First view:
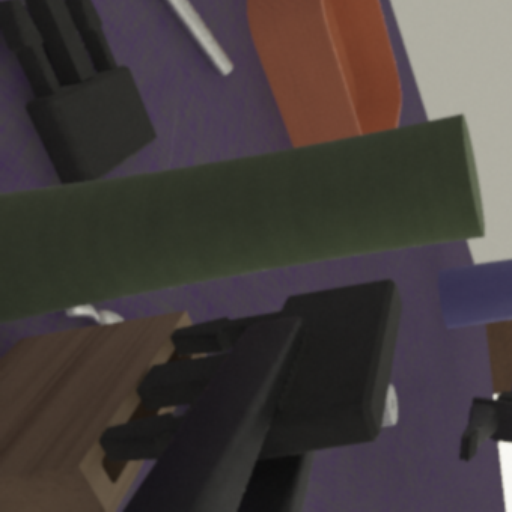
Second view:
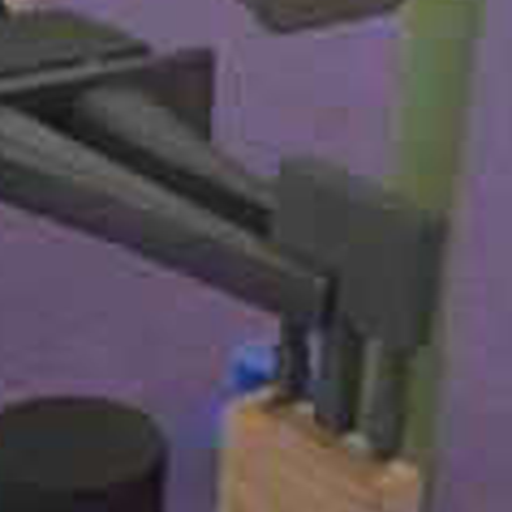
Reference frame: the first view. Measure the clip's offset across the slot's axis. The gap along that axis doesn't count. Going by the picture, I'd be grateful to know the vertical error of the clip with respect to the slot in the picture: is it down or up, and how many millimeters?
Up, 2 mm
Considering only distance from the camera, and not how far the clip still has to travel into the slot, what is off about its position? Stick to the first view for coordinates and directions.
It is too close to the camera
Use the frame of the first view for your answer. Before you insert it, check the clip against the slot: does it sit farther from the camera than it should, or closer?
Closer
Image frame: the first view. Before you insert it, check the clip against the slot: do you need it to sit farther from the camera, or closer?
Farther
